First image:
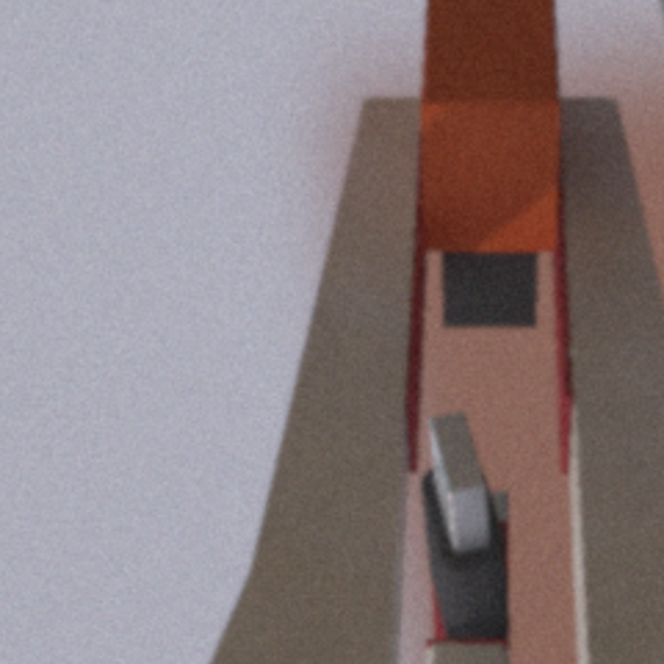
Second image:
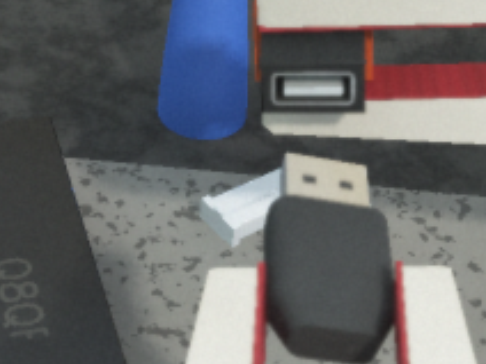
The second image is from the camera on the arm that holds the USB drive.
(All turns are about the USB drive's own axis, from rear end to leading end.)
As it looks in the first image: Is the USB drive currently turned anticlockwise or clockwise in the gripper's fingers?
Anticlockwise

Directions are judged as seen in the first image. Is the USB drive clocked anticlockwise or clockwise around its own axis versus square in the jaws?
Anticlockwise

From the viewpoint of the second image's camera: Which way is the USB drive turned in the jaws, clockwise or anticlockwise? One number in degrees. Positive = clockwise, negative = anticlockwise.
+14

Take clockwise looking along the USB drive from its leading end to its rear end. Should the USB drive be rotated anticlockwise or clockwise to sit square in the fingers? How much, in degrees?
14° clockwise
